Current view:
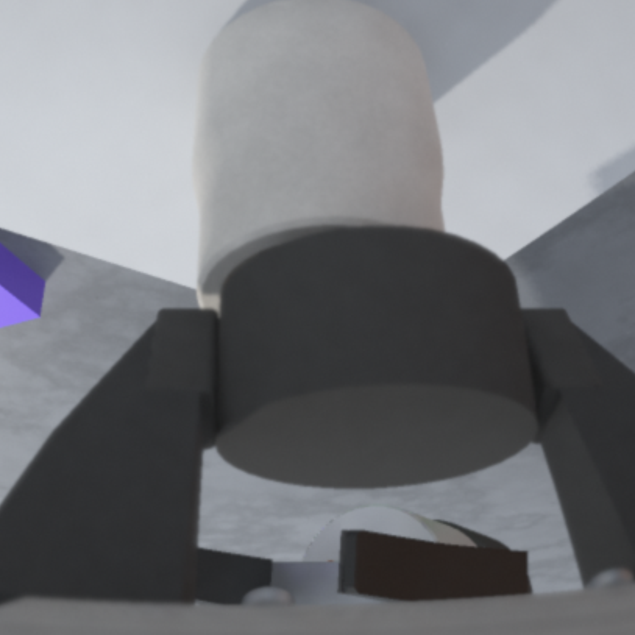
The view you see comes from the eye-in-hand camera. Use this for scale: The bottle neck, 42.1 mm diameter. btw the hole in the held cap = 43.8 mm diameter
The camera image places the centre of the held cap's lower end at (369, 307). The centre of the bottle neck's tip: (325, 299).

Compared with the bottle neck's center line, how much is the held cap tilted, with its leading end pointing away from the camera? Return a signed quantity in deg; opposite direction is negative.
-3

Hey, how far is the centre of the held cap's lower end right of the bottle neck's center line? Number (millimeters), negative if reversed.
+7

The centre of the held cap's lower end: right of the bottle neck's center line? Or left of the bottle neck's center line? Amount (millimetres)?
Right, 7 mm
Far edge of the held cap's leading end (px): (370, 368)
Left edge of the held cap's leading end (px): (222, 316)
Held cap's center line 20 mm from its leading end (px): (376, 425)
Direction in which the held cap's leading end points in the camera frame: [0.01, -0.88, 0.47]
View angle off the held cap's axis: 62 degrees
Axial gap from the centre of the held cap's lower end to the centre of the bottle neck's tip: 2 mm
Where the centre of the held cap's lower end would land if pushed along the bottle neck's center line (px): (368, 294)
